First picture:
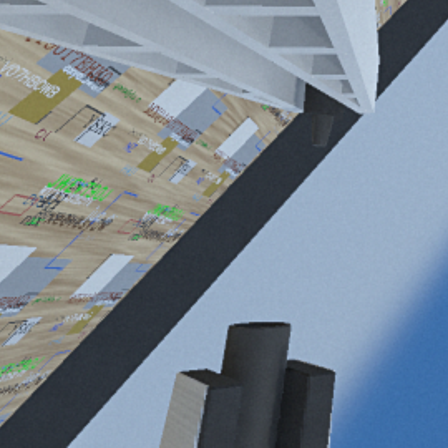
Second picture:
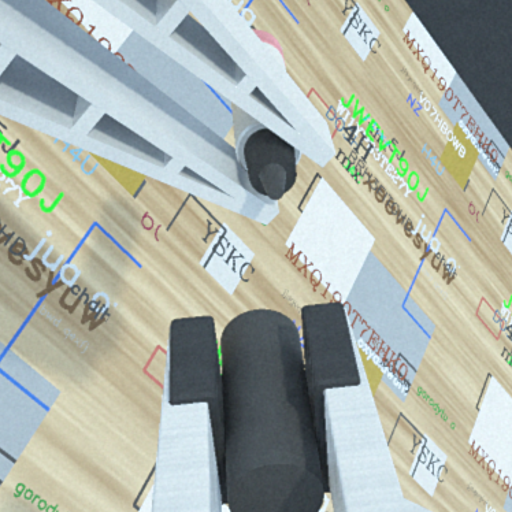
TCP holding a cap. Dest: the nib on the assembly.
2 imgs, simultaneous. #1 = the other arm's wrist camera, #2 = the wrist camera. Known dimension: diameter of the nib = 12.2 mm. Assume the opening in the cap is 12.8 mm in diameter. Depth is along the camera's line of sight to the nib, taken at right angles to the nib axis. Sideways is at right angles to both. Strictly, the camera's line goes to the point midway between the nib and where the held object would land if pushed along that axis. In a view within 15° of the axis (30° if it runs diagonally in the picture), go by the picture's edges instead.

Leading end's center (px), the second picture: [260, 340]
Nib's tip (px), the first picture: [319, 145]

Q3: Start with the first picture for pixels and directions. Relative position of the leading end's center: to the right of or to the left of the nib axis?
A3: Left

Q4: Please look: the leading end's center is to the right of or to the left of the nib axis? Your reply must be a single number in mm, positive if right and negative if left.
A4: -8.3
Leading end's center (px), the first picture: [260, 324]
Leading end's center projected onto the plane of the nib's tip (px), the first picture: [287, 144]
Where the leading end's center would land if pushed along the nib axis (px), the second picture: [247, 217]
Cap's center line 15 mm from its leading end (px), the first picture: [250, 392]
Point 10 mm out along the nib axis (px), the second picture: [279, 215]
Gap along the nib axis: 45.7 mm
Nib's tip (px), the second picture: [275, 193]
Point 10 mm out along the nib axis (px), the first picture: [314, 181]
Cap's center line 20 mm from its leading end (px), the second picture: [267, 411]
